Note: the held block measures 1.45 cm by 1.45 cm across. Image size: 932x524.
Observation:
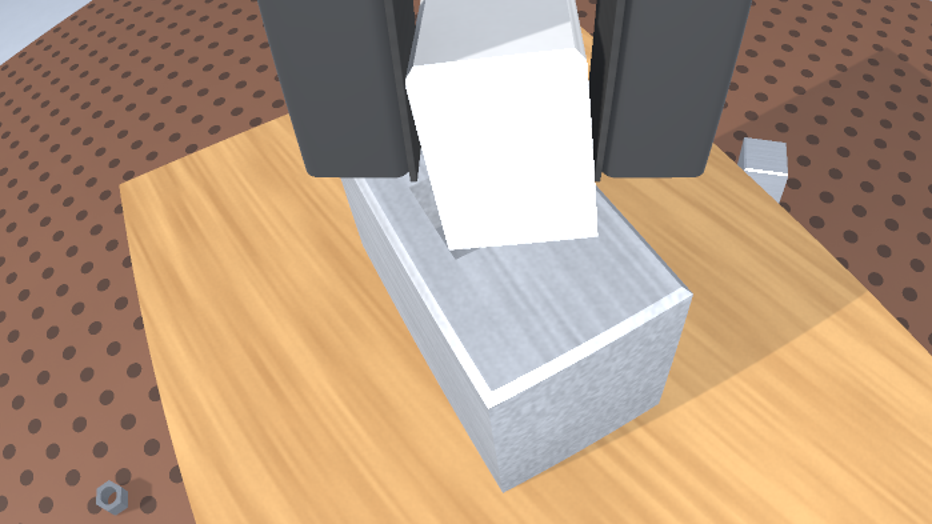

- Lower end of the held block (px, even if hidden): (522, 197)
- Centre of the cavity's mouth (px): (479, 199)
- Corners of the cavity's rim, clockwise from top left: (408, 186), (499, 147), (553, 212), (455, 259)
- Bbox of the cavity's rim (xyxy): [408, 147, 553, 259]
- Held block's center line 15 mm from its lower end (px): (503, 80)
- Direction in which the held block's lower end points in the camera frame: [0.15, 0.77, 0.62]
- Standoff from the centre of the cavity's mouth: 20.0 mm
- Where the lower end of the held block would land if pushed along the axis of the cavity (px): (527, 300)
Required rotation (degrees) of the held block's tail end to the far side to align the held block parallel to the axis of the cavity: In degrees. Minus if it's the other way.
-5
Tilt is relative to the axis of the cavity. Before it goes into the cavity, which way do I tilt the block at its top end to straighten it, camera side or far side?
Camera side
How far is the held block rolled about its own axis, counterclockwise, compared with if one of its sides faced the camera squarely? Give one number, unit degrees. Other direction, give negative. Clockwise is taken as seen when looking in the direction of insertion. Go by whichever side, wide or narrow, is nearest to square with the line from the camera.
-5
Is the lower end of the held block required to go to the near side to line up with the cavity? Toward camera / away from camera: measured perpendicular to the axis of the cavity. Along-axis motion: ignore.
No
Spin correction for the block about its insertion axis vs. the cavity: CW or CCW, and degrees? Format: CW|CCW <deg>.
CCW 29
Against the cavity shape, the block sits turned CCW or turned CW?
CW
